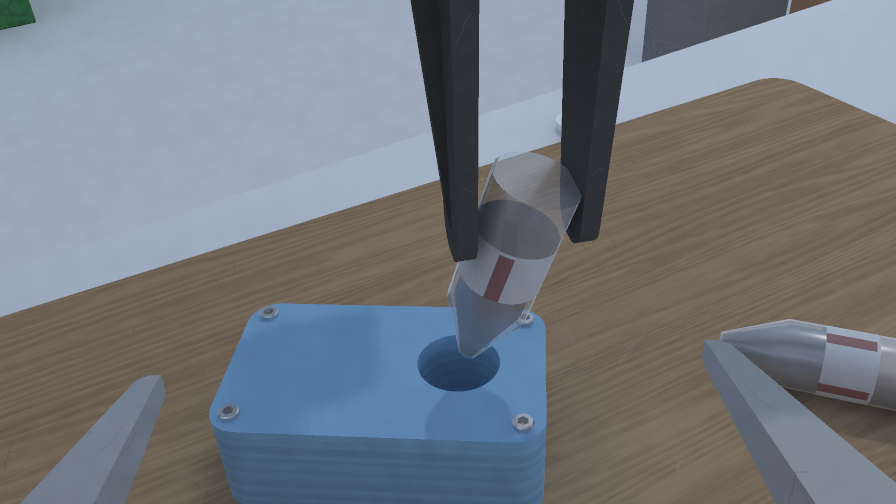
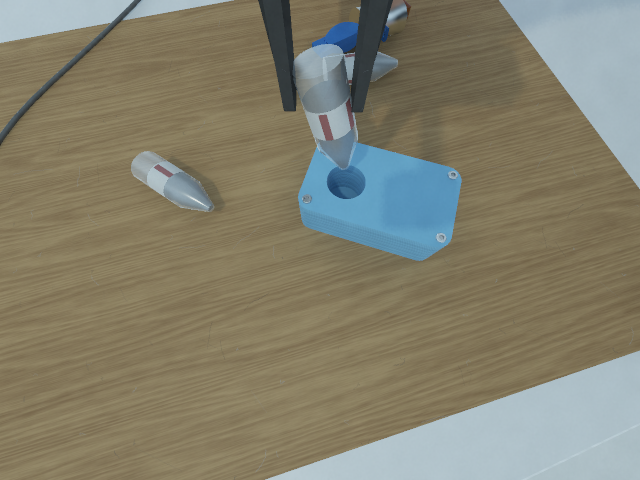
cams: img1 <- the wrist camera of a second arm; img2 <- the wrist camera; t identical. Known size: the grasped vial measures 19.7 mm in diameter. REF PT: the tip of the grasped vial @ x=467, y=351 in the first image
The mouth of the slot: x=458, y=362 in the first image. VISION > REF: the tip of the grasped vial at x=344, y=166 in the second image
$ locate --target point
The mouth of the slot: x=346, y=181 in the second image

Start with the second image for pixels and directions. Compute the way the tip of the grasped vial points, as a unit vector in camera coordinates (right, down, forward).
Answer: [0.26, 0.45, 0.85]
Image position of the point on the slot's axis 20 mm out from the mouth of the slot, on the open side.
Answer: x=350, y=159
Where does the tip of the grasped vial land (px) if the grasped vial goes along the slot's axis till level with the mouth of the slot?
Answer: x=343, y=174
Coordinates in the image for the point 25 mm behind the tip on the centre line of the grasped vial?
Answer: x=334, y=128
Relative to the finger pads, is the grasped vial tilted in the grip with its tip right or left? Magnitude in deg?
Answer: 15 degrees right
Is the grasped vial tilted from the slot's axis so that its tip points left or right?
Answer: Right
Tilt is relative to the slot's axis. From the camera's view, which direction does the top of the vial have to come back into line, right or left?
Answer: Right
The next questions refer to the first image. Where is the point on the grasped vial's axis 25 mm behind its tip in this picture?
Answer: x=496, y=279
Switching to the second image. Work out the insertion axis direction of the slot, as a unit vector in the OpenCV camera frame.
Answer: [0.00, 0.32, 0.95]
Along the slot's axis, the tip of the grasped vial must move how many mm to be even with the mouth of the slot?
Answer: 7.5 mm
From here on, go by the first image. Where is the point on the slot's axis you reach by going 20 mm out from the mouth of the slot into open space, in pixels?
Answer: x=455, y=301
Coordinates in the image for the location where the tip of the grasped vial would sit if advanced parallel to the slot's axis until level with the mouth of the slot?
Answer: x=468, y=373
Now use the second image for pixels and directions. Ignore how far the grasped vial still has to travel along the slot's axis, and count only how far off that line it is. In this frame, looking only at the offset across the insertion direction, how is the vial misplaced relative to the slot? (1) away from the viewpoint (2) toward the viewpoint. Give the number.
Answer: 1
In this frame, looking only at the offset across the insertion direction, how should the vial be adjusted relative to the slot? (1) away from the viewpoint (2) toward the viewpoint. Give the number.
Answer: 2
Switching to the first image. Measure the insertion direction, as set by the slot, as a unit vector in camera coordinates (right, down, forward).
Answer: [0.05, 0.81, 0.58]
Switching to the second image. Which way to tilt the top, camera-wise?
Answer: Toward the camera.
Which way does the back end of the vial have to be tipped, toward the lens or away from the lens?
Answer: Toward the lens
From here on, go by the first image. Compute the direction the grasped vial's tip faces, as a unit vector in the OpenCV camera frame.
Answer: [-0.25, 0.73, 0.64]
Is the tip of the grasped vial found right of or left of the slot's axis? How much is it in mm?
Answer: 2.5 mm right
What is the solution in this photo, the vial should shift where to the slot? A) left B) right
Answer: A
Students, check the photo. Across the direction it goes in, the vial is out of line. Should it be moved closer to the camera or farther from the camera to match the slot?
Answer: Farther
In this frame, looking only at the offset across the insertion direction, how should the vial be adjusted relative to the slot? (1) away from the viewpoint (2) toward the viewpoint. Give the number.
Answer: 1
